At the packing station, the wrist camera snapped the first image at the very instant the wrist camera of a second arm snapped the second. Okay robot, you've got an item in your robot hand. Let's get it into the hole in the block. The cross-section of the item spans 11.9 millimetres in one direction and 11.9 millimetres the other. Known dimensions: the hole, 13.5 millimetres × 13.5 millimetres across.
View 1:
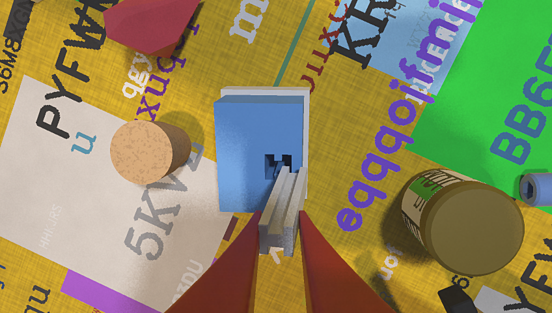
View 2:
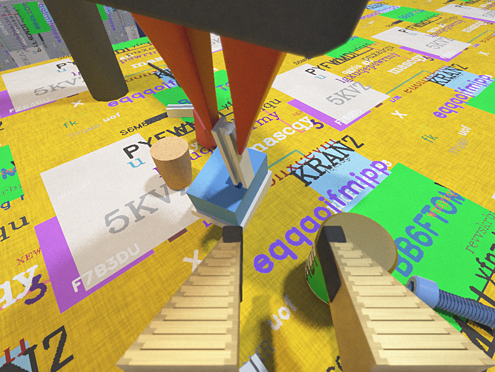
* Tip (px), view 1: [294, 177]
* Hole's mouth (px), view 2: [236, 179]
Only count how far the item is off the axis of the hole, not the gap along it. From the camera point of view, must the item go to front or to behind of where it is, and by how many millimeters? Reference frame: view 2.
To behind, 7.3 mm
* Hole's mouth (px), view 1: [278, 167]
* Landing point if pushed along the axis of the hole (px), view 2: [245, 185]
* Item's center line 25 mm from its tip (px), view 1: [287, 200]
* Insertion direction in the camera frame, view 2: [0.10, 0.53, 0.84]
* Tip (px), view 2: [244, 180]
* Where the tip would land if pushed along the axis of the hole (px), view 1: [295, 172]
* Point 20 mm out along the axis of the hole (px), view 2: [232, 163]
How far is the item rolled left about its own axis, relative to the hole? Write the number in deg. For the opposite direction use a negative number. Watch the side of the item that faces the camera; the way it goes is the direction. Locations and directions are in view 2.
0
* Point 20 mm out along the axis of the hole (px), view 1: [274, 182]
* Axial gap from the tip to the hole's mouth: 0.0073 m
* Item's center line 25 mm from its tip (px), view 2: [236, 159]
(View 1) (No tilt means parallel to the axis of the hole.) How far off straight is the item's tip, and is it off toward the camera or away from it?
3°, toward the camera
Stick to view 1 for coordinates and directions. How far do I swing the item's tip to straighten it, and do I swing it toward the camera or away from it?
3°, away from the camera
